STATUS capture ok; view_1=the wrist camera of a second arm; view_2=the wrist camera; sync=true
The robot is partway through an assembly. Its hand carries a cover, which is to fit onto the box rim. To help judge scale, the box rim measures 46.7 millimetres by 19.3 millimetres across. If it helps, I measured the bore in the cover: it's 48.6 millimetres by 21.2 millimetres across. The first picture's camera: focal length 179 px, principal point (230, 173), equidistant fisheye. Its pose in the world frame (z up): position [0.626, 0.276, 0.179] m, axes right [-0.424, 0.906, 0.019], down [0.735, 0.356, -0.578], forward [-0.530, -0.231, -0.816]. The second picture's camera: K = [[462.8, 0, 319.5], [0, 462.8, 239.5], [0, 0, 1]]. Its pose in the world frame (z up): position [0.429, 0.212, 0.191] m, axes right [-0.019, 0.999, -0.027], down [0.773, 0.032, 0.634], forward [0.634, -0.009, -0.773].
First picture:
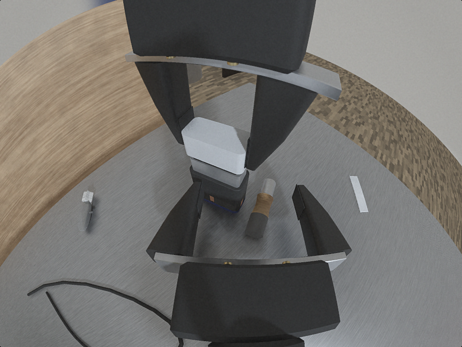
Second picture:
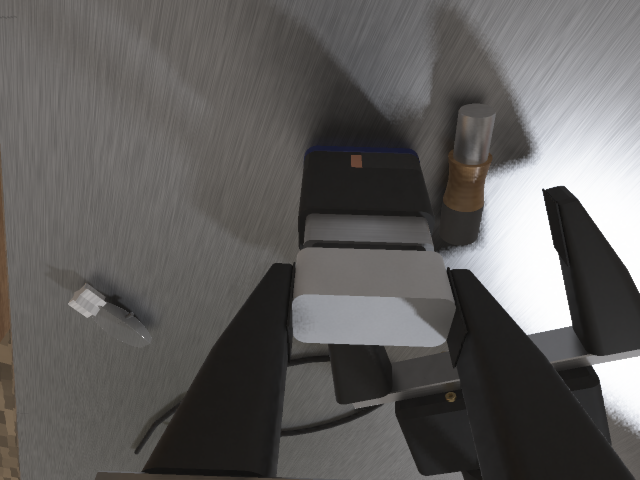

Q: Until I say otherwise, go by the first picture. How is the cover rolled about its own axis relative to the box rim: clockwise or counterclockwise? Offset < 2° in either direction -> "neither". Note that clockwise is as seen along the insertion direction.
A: neither
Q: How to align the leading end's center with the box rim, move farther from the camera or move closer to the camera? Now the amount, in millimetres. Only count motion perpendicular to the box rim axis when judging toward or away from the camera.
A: 0 mm
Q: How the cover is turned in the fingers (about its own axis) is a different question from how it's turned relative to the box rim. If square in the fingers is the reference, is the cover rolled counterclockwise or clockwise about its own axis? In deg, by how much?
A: 0°
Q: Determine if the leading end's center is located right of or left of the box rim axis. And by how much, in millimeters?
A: 0 mm
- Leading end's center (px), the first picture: (218, 154)
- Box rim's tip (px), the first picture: (218, 159)
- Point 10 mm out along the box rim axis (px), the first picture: (217, 151)
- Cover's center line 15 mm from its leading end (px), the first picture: (217, 140)
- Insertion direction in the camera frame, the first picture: [-0.02, 0.58, 0.82]
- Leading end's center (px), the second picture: (368, 273)
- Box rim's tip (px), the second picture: (367, 261)
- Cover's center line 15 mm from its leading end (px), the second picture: (370, 304)
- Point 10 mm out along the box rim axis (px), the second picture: (368, 281)
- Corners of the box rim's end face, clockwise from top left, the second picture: (303, 239), (435, 243), (426, 282), (303, 278)
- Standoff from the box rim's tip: 6 mm
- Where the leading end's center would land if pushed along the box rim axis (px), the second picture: (367, 261)
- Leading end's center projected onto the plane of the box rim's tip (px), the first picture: (218, 159)
